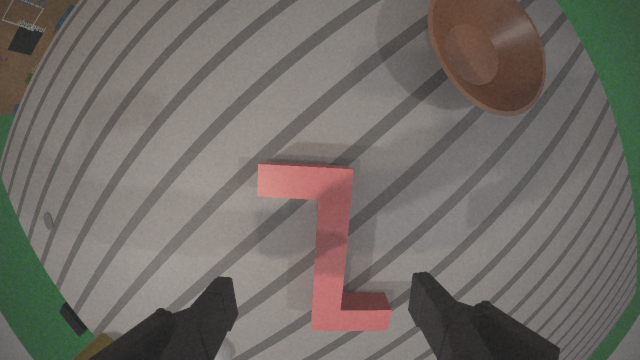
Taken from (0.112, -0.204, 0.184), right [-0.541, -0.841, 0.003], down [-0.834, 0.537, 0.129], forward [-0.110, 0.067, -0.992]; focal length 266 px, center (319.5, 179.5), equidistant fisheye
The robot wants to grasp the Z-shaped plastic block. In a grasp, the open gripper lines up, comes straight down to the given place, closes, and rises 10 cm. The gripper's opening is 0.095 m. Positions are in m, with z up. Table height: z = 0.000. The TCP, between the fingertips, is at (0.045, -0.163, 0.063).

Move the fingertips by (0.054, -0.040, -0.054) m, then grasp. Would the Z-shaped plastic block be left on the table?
No

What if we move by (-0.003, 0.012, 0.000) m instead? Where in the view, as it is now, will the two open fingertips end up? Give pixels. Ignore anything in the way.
(223, 309) and (393, 308)

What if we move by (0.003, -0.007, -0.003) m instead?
(243, 284) and (416, 279)

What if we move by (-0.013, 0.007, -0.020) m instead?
(249, 299) and (399, 295)

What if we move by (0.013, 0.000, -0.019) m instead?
(231, 263) and (390, 261)

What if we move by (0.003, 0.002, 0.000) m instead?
(229, 294) and (404, 291)

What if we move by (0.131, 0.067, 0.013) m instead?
(50, 167) and (153, 158)

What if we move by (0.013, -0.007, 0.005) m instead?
(227, 278) and (413, 274)
